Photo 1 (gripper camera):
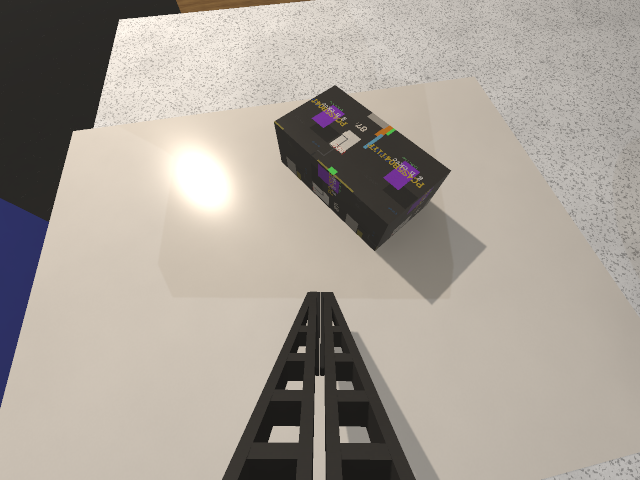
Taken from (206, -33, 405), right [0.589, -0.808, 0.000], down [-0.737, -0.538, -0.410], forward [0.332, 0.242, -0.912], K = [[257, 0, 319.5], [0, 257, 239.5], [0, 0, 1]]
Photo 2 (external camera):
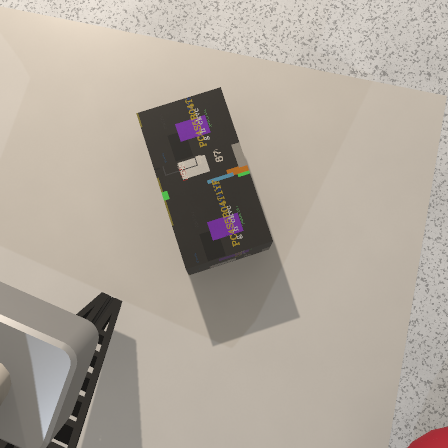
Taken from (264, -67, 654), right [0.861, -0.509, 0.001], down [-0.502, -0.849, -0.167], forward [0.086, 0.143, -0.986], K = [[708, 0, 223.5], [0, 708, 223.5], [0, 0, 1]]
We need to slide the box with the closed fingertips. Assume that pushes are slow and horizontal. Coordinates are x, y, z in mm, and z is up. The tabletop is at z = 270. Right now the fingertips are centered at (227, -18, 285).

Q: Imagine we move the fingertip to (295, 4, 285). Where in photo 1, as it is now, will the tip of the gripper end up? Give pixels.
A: (359, 176)

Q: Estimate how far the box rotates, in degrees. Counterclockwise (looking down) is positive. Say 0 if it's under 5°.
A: 22

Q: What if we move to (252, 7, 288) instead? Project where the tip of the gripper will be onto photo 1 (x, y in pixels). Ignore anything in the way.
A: (310, 224)

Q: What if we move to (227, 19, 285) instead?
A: (260, 252)

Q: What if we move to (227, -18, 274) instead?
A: (320, 300)

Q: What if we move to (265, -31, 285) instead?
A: (386, 248)

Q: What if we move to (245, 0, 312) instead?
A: (312, 219)
